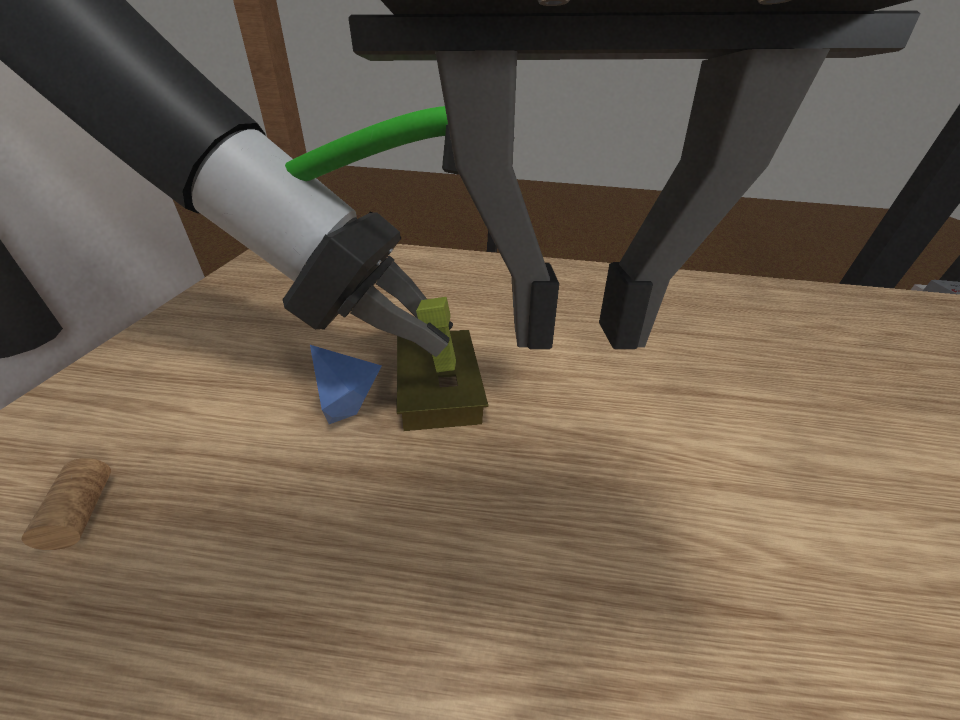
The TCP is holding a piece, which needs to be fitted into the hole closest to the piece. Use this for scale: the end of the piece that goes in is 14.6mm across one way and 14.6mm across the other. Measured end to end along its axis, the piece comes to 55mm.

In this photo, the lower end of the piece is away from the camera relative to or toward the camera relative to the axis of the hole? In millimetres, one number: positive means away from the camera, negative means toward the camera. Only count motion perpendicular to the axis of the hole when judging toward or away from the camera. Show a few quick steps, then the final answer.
Tip at [446, 367], hole at [447, 380]
Gap along the axis ≈ 15.1 mm
Pushed straight in, it lands at [446, 381]
Its miss has a component of 0.6 px toward the camera
Scale that way ≈ 0.79 px/mm
Offset = 0.6 / 0.79 = 0.8 mm
Answer: -0.8
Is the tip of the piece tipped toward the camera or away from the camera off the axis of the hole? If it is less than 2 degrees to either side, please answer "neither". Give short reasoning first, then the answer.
If it were straight, the piece would be seen about 51° from end-on
It's seen about 62° from end-on
Its top leans 62 - 51 = 11° away from the camera, so its tip points toward the camera
Answer: Toward
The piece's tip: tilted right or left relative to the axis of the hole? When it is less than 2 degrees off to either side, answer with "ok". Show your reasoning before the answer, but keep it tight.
Tip at [446, 367]
50 mm back along its center line: [433, 309]
If it were straight, that would be at [446, 313]
The difference has a component of 13.6 px left
At about 1.36 px/mm, that's 13.6 / 1.36 = 10.0 mm
Its top leans asin(10.0 / 50) = 12° that way, so its tip points right
Answer: Right
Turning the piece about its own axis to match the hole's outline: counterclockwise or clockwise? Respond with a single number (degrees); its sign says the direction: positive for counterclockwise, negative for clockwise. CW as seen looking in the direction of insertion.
11
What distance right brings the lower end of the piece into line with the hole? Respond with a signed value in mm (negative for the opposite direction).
1.0
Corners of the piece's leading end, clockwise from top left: [439, 364], [455, 362], [454, 370], [437, 372]
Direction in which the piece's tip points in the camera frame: [0.16, 0.87, 0.47]
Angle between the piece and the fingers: 39 degrees
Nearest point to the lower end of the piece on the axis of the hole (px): [447, 366]
